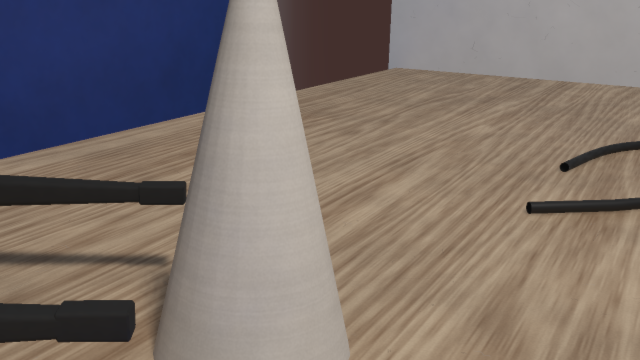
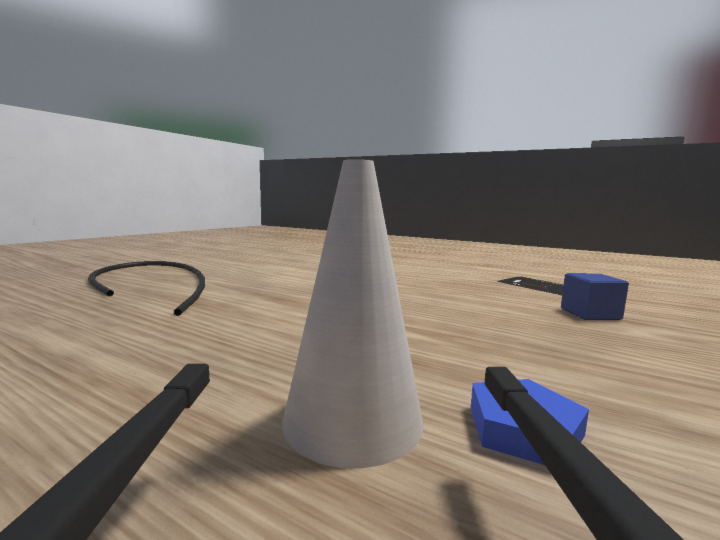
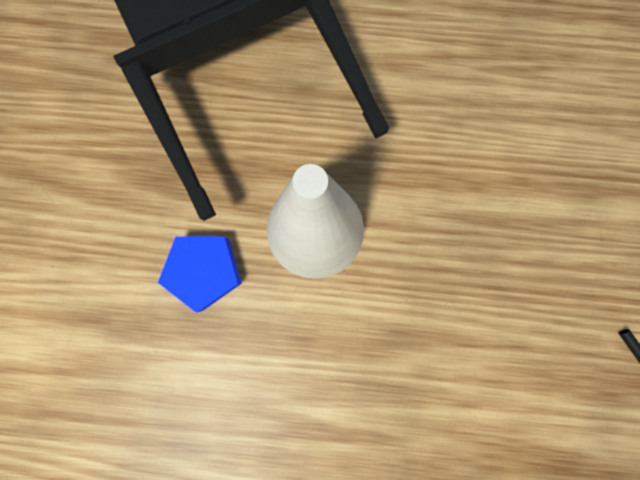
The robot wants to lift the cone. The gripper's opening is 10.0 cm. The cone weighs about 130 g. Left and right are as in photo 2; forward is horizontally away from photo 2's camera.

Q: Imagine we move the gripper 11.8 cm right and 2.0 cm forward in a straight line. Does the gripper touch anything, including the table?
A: Yes.
